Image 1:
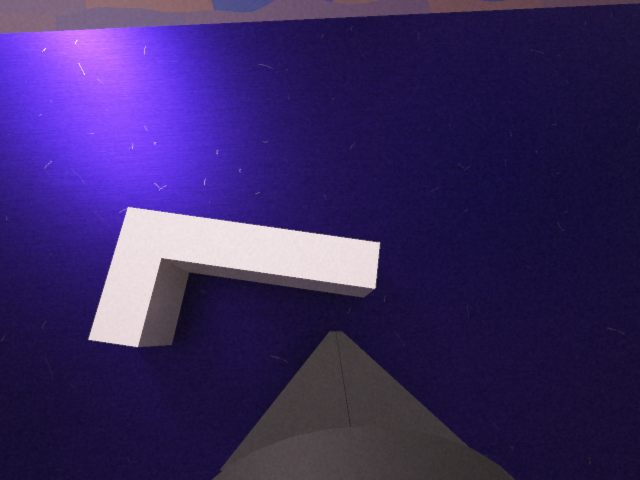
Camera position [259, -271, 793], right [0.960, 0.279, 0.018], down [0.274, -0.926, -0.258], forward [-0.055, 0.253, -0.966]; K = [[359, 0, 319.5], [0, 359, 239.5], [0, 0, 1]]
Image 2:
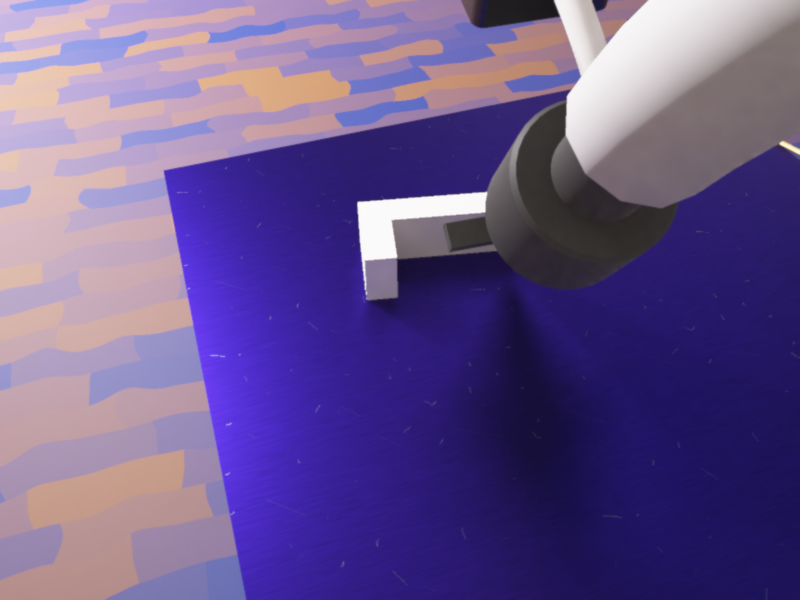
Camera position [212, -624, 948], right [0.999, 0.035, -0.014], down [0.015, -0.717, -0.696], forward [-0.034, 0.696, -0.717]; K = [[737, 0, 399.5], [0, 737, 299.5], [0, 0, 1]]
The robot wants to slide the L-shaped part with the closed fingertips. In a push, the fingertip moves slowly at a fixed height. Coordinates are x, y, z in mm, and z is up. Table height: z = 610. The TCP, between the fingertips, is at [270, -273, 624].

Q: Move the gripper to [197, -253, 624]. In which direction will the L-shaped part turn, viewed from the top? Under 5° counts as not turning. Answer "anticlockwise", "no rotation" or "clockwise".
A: no rotation

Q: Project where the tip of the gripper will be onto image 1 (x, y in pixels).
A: [198, 260]

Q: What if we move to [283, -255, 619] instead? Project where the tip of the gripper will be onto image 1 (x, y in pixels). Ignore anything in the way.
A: [372, 315]

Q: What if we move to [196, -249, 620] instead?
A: [201, 253]
